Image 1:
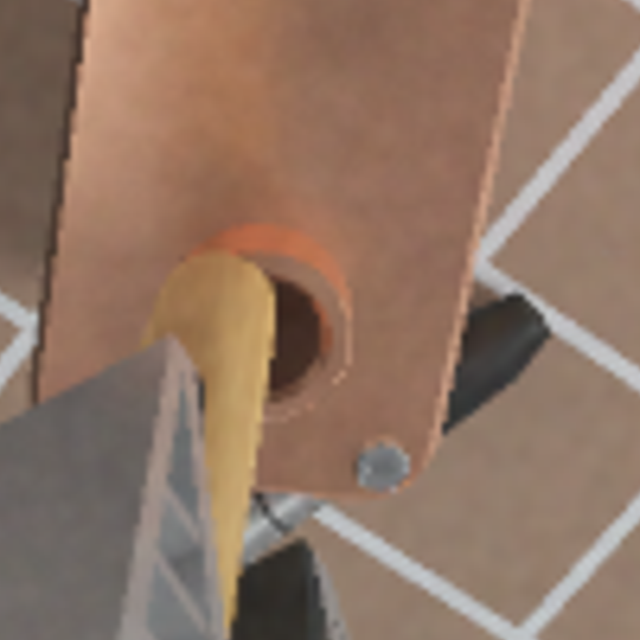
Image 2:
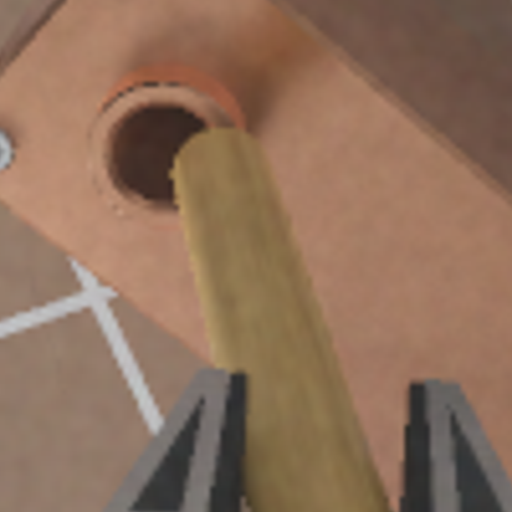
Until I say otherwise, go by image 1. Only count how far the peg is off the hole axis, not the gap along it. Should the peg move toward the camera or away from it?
away
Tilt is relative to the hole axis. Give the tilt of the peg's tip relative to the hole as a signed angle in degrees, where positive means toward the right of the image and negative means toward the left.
+3°
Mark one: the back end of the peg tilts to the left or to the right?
left
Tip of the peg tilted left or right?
Right
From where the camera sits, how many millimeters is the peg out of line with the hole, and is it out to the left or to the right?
3.8 mm, to the left
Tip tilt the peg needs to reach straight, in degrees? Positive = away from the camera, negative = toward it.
-10°
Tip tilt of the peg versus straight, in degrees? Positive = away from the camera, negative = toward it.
+10°
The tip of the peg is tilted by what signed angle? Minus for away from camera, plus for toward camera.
-10°
